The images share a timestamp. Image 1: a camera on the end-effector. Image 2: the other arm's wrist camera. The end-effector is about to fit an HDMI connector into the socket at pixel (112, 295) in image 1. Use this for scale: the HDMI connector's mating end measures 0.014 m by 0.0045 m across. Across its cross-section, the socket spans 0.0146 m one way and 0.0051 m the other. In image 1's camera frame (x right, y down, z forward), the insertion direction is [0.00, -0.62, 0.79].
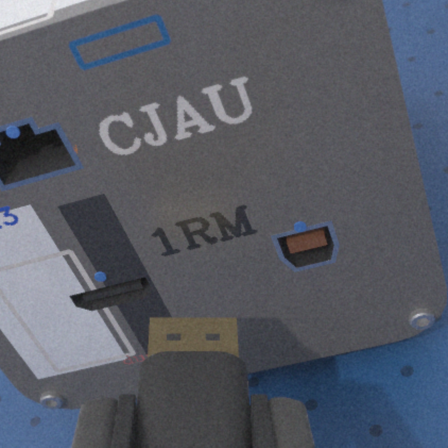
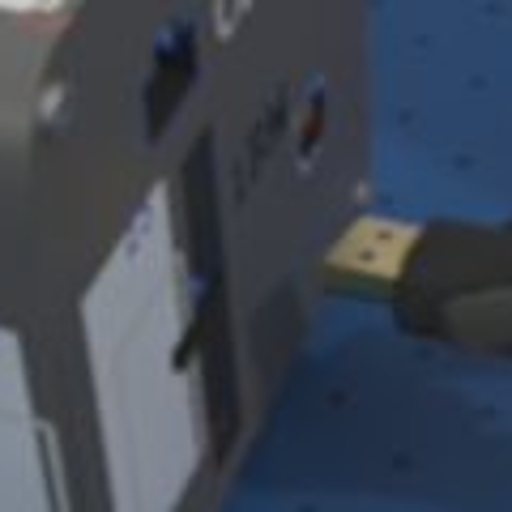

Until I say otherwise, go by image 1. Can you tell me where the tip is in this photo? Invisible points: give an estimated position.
(193, 325)
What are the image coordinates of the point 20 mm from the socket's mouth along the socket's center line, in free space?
(102, 391)
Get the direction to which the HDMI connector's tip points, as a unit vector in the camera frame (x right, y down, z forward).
[0.00, -0.62, 0.79]
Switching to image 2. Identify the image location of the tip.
(338, 256)
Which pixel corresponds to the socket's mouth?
(198, 324)
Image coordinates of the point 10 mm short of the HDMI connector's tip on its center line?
(424, 274)
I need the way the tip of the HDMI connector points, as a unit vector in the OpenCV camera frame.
[-0.94, -0.17, 0.31]
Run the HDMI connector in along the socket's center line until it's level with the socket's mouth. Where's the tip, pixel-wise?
(249, 238)
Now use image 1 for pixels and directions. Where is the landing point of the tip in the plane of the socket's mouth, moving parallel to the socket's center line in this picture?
(193, 277)
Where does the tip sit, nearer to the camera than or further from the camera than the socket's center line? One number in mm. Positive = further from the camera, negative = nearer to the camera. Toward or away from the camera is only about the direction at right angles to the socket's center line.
-5.6
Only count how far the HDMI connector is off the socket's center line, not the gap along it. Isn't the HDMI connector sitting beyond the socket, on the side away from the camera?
No
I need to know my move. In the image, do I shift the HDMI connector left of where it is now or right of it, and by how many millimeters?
Left of it, 14.0 mm
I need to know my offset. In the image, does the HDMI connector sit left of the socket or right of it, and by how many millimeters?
Right of it, 14.0 mm
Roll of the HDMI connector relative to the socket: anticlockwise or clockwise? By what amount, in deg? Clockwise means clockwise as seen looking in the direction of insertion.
Clockwise, 19°
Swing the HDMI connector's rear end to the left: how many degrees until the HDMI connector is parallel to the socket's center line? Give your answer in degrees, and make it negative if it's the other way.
0
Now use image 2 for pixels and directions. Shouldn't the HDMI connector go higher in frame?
No
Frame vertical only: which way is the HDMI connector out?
Toward the top
